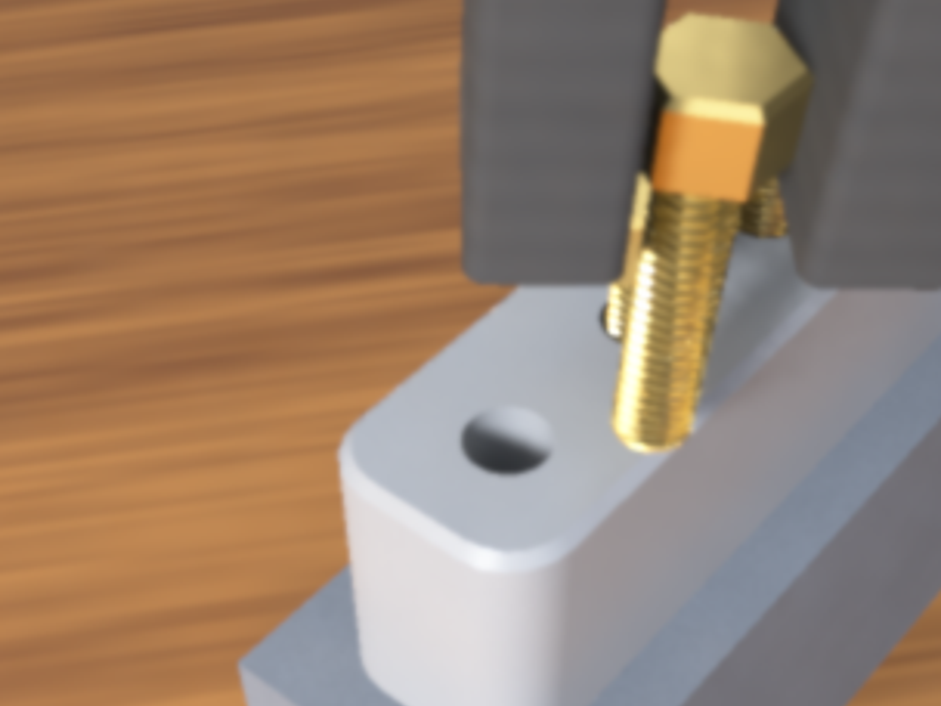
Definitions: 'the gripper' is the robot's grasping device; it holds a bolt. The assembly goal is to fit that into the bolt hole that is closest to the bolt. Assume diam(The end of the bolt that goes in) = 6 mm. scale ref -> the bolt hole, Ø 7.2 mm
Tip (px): (650,424)
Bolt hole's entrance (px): (507,440)
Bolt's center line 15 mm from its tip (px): (682,262)
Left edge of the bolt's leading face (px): (610,421)
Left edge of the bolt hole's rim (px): (460,437)
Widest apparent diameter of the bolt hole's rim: 95 px
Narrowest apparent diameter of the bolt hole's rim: 68 px
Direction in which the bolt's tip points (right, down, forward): [0.00, 0.58, 0.82]
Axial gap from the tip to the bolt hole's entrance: 3.9 mm
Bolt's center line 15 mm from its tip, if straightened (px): (672,259)
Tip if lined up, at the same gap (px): (508,403)
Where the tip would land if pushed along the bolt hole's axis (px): (645,461)

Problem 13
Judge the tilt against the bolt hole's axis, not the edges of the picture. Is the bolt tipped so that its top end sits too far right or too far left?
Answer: right

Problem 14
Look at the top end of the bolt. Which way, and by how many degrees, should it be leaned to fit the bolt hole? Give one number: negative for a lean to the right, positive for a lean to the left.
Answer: +3°

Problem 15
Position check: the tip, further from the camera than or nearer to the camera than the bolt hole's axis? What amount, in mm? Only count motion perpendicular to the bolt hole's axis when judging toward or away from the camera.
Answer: 1.3 mm nearer

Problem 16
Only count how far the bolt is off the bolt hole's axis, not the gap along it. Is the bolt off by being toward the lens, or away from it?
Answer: Toward the lens, 1.3 mm.

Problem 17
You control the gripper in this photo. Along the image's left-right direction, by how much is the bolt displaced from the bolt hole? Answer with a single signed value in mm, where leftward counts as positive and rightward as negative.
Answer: -10.5 mm
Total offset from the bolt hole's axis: 10.6 mm
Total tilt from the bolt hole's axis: 3°
